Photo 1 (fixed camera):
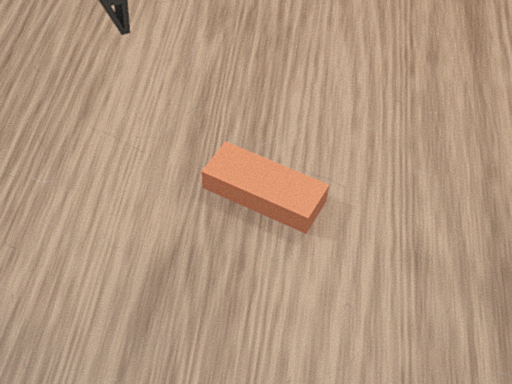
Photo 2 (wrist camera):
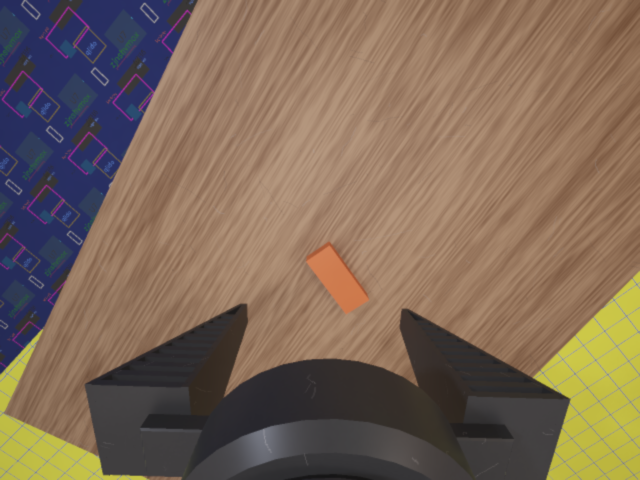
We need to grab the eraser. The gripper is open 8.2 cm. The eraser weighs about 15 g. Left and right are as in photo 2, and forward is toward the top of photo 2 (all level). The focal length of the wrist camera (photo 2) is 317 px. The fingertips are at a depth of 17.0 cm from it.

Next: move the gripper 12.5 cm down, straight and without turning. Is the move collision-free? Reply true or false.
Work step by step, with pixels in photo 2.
Path of the gripper's tip: (324, 315) to (322, 247)
Height above the table: 11.0 cm to -1.4 cm
After 11.1 cm, a finger hits the table at (370, 247).
Answer: false
